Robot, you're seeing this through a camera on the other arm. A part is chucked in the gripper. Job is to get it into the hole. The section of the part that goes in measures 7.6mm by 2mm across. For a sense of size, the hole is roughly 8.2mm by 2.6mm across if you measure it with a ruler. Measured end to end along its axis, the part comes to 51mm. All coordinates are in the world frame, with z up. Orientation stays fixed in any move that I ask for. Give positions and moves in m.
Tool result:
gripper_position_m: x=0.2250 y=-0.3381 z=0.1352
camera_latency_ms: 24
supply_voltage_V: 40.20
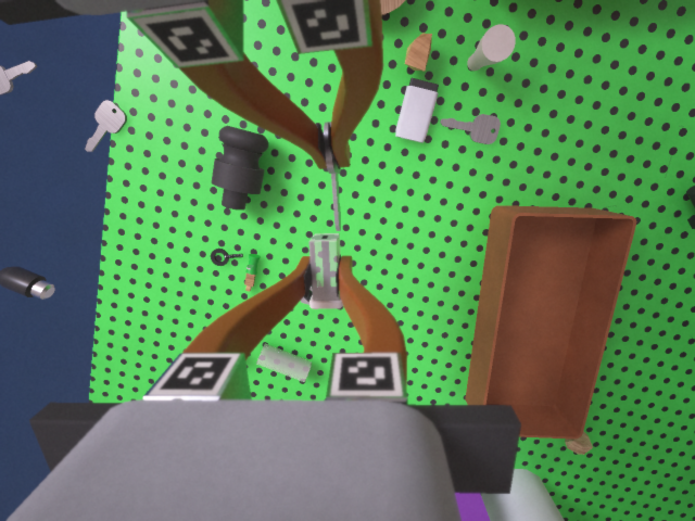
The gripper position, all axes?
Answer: x=0.2250 y=-0.3381 z=0.1352
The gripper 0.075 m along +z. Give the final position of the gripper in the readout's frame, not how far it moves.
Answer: x=0.2250 y=-0.3381 z=0.2102
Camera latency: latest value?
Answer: 24 ms
